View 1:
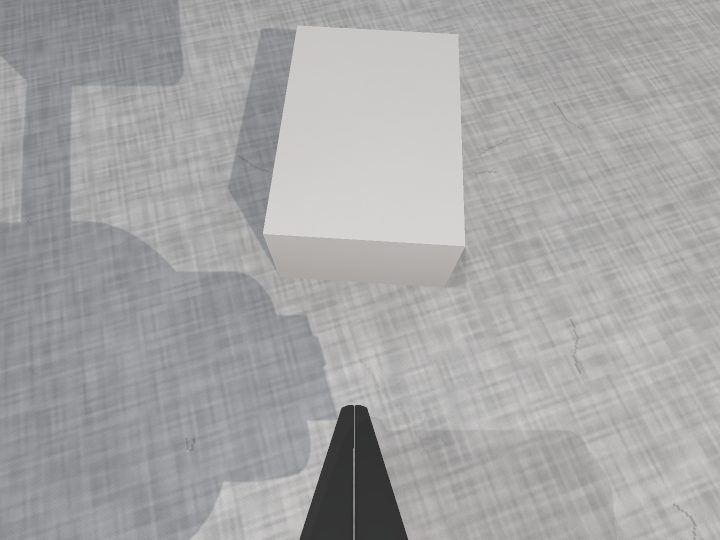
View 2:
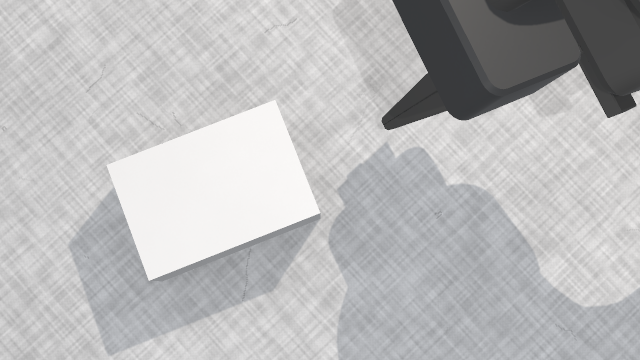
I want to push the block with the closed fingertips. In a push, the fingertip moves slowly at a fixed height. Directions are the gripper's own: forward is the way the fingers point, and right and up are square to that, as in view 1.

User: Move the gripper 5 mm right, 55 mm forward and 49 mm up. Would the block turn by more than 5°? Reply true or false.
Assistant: false

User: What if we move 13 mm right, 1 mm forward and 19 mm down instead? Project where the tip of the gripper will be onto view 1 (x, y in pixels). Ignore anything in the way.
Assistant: [400, 463]

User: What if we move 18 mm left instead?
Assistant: [285, 412]

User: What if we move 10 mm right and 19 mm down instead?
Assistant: [389, 466]

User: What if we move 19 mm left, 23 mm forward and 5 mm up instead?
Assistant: [291, 346]

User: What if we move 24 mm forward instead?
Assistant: [354, 357]

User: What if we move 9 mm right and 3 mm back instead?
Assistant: [388, 421]
